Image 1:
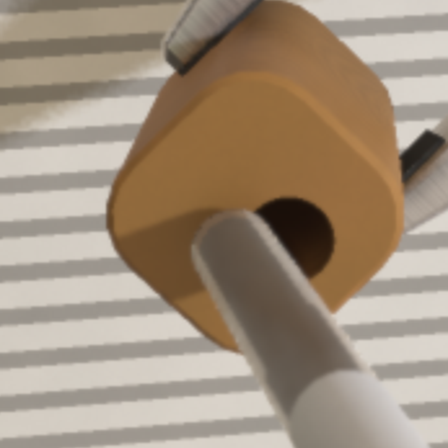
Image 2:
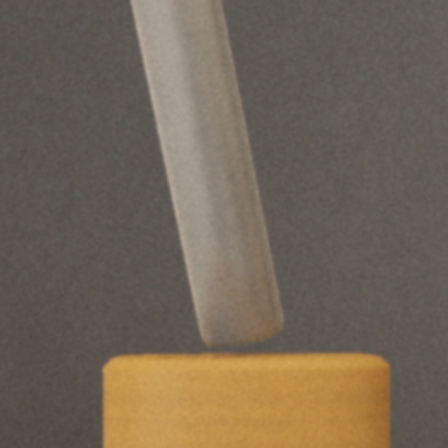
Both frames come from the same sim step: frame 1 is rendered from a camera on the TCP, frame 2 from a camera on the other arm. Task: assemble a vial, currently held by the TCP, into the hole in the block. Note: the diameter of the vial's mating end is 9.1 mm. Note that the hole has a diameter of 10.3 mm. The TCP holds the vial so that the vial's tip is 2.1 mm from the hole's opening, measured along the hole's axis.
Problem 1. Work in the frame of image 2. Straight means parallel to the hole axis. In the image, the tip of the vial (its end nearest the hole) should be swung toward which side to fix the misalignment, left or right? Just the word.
left

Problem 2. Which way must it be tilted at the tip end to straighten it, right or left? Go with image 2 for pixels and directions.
left

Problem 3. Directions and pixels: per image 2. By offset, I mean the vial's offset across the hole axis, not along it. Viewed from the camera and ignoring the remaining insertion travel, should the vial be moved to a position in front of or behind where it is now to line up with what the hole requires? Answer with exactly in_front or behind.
in_front

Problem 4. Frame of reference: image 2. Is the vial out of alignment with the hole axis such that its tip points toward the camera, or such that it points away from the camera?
away

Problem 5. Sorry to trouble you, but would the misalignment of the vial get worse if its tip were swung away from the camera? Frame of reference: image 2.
Yes
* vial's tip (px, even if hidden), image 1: (231, 246)
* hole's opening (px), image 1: (288, 240)
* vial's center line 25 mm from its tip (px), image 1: (280, 323)
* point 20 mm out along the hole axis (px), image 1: (282, 298)
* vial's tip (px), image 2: (244, 336)
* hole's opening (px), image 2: (202, 357)
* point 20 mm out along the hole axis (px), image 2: (201, 166)
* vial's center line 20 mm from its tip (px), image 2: (207, 154)
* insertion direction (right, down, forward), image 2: [0.01, 1.00, 0.00]
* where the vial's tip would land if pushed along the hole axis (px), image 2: (244, 355)
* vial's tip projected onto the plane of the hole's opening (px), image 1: (232, 240)
